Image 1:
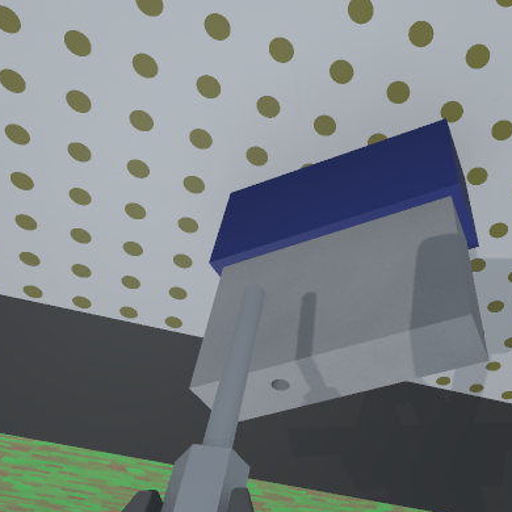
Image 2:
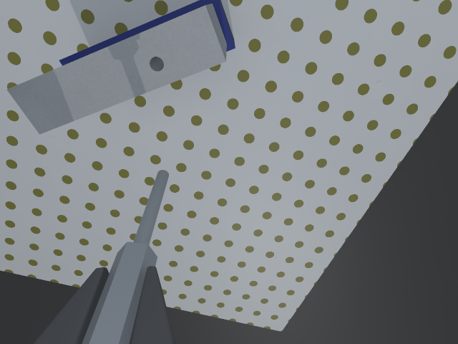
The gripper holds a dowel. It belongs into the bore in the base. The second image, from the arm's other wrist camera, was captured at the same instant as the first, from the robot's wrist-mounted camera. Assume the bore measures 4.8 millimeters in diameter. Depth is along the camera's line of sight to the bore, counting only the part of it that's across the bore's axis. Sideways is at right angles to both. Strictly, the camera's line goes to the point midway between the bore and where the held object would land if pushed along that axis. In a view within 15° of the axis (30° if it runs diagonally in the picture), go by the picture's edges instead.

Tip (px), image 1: [254, 292]
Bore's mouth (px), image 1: [280, 385]
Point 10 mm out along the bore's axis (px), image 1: [275, 417]
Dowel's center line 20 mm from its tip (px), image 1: [237, 365]
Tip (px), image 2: [163, 174]
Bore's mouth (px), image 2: [156, 64]
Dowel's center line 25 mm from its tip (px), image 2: [149, 218]
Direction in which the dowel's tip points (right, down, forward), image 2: [-0.02, -0.55, 0.84]
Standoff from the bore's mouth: 6.7 mm
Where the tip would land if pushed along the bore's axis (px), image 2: [166, 166]
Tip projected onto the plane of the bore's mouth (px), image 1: [259, 270]
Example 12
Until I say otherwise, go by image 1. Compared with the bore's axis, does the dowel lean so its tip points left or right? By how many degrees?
1 deg right
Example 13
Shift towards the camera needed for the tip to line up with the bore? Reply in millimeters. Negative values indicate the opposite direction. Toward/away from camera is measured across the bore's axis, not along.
-37.9
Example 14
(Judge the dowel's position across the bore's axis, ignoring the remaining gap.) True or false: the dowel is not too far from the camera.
True
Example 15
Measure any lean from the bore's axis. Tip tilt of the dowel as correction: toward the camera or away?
As correction, the tip should be tilted 4° toward the camera.
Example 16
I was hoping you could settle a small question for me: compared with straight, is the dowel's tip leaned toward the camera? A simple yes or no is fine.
No
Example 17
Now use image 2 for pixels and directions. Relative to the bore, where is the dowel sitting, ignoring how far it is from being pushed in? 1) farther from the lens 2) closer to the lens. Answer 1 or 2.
1
